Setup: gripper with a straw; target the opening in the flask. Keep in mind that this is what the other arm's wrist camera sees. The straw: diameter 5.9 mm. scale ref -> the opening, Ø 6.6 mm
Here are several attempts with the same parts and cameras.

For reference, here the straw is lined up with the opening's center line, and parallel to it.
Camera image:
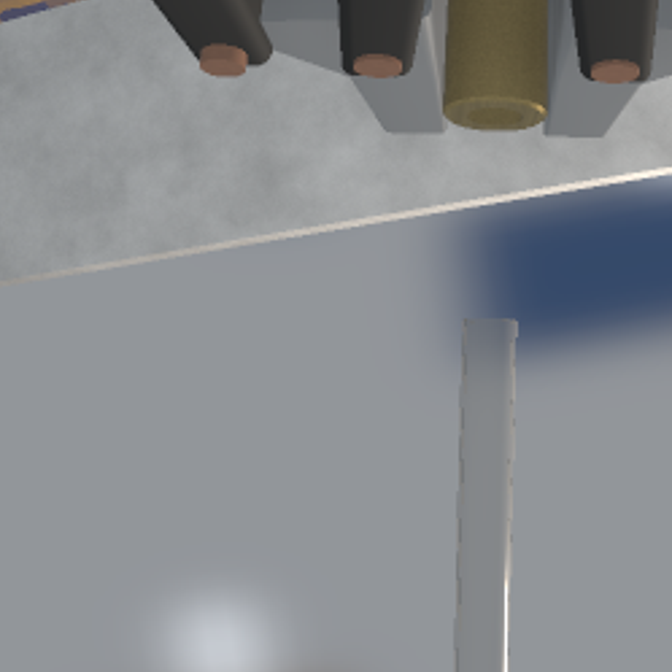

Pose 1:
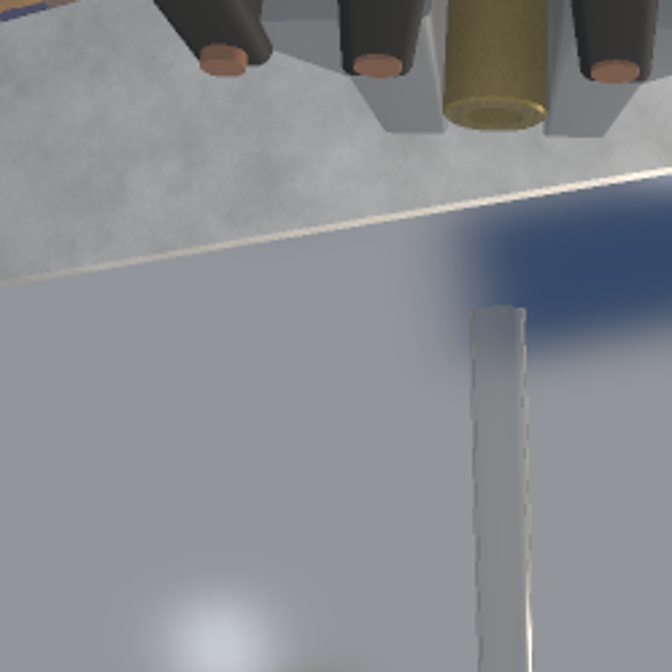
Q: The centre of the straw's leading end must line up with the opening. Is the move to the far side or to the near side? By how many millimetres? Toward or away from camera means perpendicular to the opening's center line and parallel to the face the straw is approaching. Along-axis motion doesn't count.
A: far side, 2.5 mm
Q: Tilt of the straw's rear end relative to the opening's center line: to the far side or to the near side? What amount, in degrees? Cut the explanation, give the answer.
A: near side, 0.2°
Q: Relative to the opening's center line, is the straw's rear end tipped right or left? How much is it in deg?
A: right, 2.7°
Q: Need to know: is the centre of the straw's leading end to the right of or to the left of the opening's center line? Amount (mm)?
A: right, 0.8 mm
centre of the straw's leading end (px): [497, 309]
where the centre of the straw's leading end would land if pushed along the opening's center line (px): [501, 110]
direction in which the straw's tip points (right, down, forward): [-0.02, -0.98, 0.21]

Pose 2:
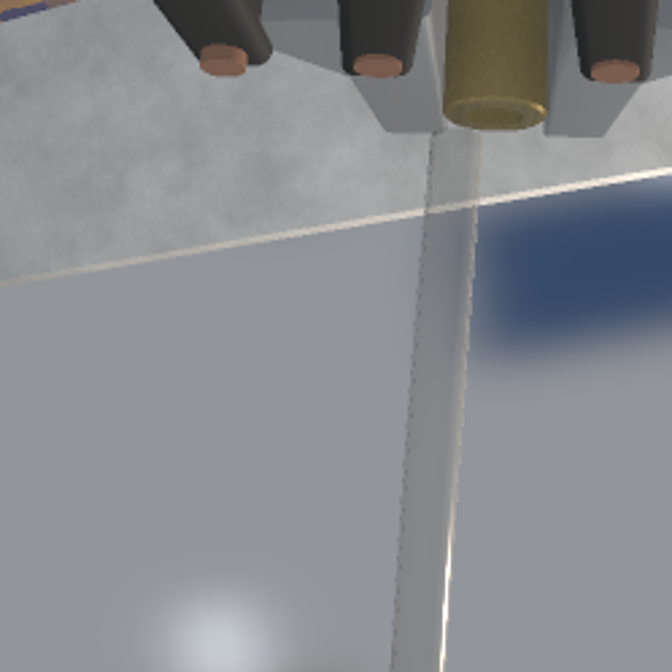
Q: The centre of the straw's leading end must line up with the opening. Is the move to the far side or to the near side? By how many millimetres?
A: far side, 1.3 mm
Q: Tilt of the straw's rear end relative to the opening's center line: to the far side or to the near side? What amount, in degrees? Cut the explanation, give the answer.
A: near side, 0.6°
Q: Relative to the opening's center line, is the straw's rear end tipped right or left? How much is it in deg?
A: left, 2.6°
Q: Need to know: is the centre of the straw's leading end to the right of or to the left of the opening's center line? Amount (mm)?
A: left, 4.2 mm
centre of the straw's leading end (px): [457, 136]
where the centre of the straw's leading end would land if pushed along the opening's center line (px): [458, 112]
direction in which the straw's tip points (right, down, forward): [0.07, -0.97, 0.22]

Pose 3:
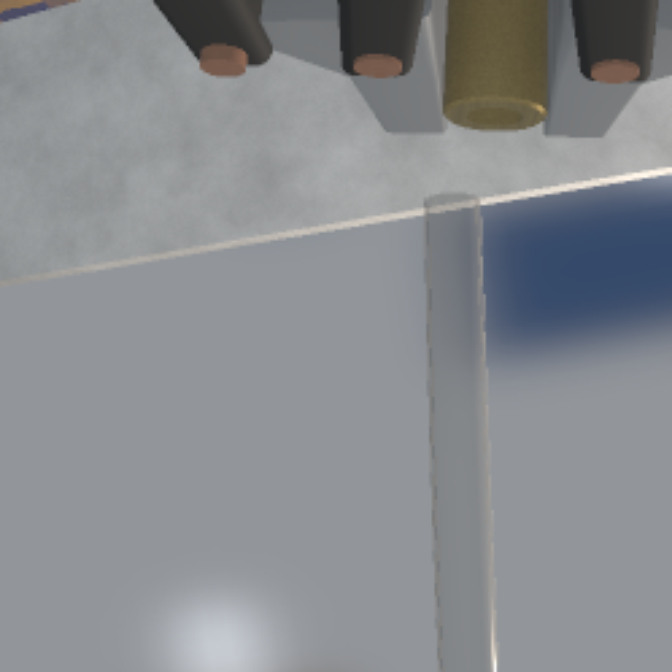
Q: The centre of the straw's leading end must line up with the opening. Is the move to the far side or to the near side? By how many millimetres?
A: far side, 6.2 mm
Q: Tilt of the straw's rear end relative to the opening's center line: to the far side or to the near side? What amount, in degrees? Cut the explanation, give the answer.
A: near side, 4.7°
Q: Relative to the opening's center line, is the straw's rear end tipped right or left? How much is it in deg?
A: right, 3.4°
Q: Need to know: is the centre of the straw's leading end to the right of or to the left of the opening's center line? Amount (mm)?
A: left, 4.3 mm
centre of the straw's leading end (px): [452, 201]
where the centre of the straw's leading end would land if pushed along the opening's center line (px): [456, 98]
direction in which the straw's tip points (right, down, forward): [-0.04, -0.96, 0.28]

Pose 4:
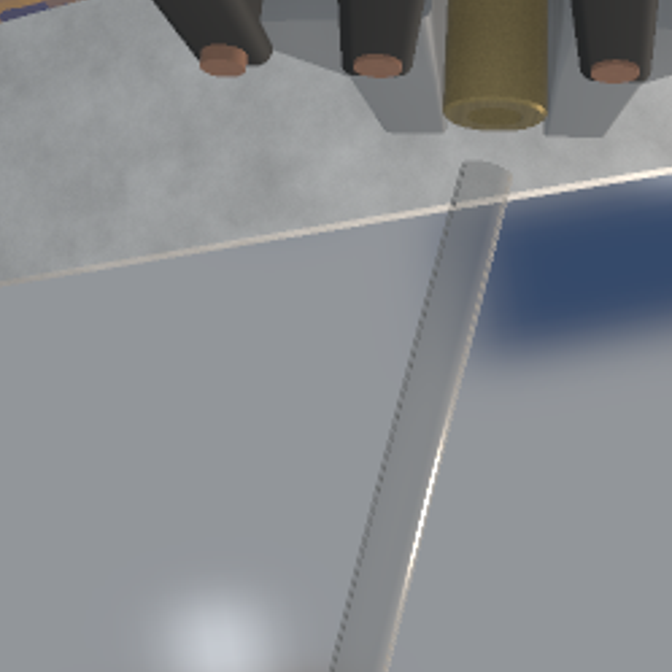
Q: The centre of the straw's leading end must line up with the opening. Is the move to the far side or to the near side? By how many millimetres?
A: far side, 1.6 mm
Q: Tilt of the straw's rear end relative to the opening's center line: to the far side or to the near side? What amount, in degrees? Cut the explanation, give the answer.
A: near side, 4.9°
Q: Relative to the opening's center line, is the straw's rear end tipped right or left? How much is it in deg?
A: left, 12.4°
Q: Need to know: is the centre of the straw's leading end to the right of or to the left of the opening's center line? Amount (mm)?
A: left, 0.7 mm
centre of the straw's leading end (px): [487, 171]
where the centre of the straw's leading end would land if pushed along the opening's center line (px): [488, 112]
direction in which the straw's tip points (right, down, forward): [0.23, -0.93, 0.29]

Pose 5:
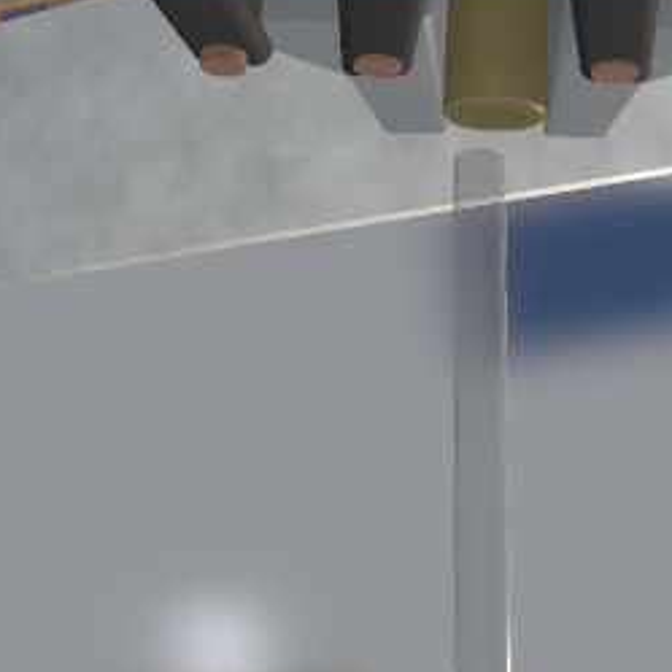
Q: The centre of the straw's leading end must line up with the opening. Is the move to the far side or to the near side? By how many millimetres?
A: near side, 1.7 mm
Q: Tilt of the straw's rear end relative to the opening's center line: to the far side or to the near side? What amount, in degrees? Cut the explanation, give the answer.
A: near side, 7.6°
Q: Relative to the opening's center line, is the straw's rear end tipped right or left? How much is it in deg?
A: right, 1.9°
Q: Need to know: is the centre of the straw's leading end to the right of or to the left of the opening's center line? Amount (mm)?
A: left, 1.7 mm
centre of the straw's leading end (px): [478, 158]
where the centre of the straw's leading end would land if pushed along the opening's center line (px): [480, 121]
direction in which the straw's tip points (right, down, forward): [-0.01, -0.94, 0.33]

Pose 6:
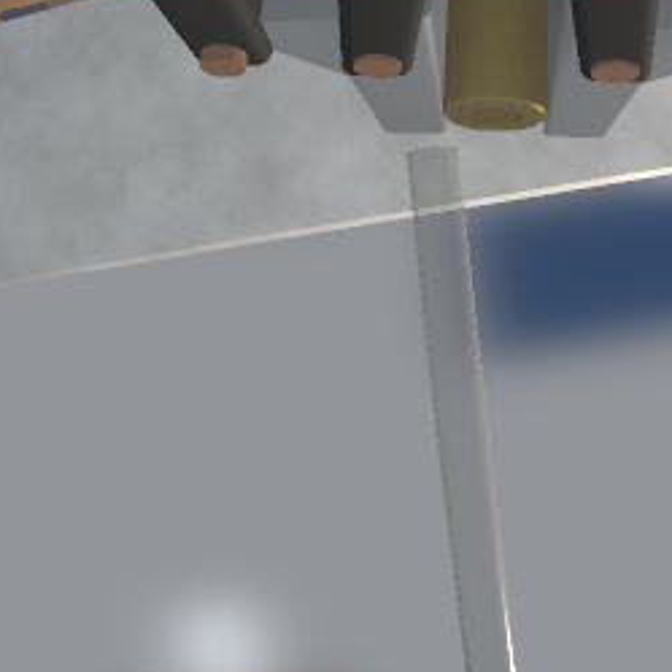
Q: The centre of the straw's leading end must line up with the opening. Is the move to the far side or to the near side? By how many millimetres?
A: near side, 1.0 mm
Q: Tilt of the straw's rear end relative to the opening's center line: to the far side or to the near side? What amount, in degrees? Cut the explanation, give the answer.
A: far side, 5.9°
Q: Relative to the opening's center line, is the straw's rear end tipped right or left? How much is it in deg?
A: right, 7.9°
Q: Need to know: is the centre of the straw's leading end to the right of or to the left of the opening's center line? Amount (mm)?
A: left, 7.0 mm
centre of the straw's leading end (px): [432, 152]
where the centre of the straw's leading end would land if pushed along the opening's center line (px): [433, 117]
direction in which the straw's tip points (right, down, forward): [-0.11, -0.99, 0.10]

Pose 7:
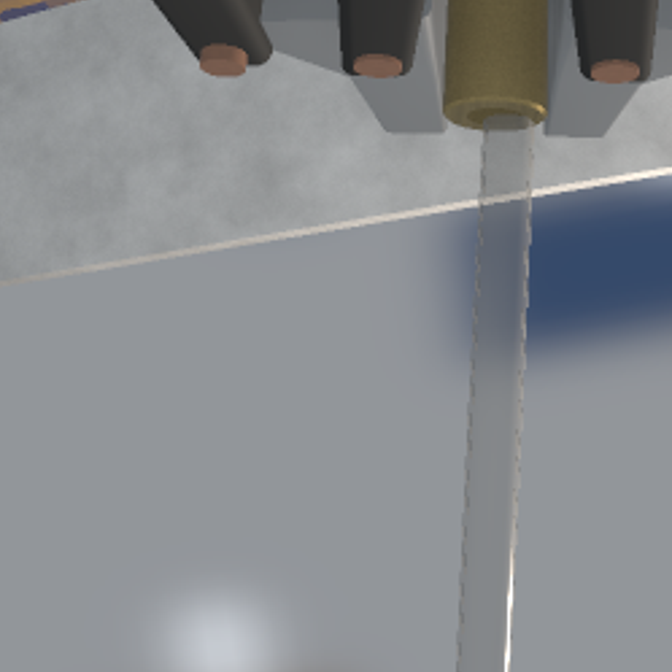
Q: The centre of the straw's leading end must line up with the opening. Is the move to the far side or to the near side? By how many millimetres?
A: near side, 1.3 mm
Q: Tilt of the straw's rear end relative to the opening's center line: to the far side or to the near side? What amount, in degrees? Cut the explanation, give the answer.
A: near side, 0.4°
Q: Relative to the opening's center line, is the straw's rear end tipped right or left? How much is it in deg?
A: left, 1.4°
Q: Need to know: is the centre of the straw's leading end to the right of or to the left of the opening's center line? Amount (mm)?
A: right, 1.7 mm
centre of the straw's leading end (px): [509, 122]
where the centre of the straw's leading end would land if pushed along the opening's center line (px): [509, 120]
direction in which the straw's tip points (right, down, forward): [0.05, -0.98, 0.21]
